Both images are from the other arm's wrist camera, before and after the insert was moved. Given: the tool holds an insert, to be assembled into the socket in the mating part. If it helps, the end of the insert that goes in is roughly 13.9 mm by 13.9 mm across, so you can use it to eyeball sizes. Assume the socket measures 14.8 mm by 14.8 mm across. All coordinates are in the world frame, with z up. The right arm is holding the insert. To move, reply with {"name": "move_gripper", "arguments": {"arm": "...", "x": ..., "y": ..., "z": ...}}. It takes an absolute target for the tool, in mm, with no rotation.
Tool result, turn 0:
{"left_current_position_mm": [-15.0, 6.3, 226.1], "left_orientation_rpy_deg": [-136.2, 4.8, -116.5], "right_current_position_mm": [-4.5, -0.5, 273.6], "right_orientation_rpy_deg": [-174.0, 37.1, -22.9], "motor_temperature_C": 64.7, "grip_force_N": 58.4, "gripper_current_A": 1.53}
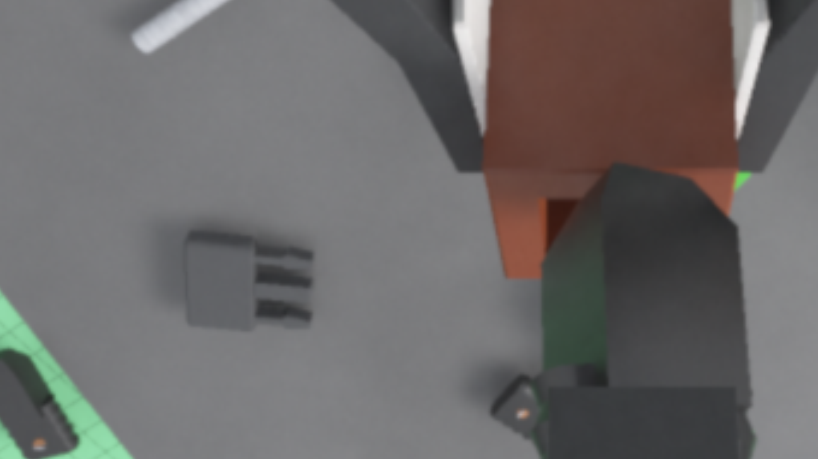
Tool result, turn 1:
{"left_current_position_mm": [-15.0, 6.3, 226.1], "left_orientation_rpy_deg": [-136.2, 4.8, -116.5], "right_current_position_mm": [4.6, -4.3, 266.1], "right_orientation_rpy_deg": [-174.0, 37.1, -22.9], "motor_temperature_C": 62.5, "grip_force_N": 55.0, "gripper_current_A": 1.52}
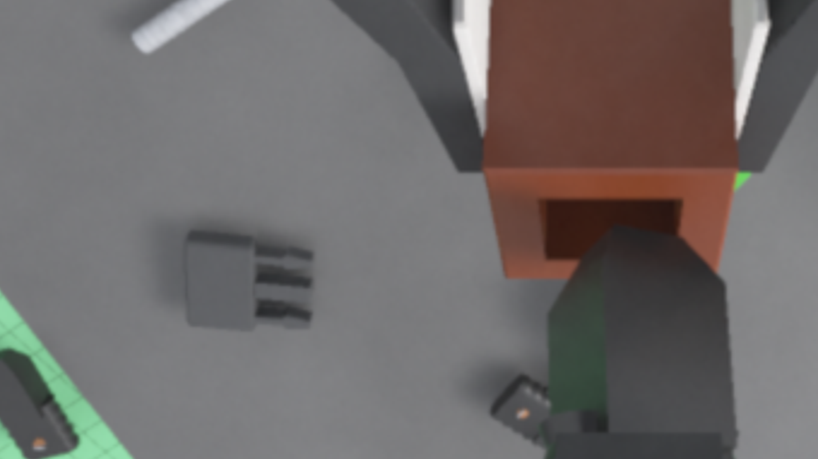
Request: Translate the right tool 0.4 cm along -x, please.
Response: {"name": "move_gripper", "arguments": {"arm": "right", "x": 0.6, "y": -4.3, "z": 266.1}}

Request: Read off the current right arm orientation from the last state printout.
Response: [-174.0, 37.1, -22.9]

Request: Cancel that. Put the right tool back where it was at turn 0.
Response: {"name": "move_gripper", "arguments": {"arm": "right", "x": -4.5, "y": -0.5, "z": 273.6}}
